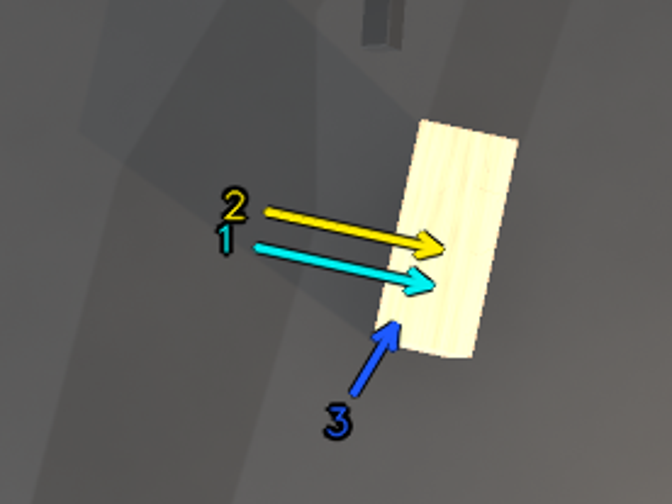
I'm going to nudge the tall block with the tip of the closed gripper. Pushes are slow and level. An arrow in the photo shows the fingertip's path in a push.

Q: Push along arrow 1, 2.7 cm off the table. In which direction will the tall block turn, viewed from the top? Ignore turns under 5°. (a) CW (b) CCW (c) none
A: b
